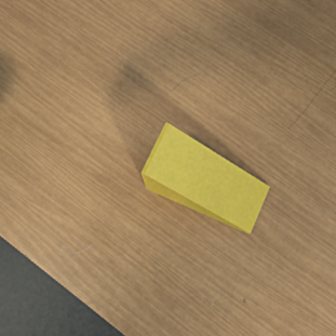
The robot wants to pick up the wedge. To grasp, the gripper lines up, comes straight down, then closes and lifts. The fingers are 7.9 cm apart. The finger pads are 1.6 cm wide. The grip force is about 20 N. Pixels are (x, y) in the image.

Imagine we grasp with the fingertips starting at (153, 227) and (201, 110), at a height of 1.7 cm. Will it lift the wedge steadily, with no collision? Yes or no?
Yes
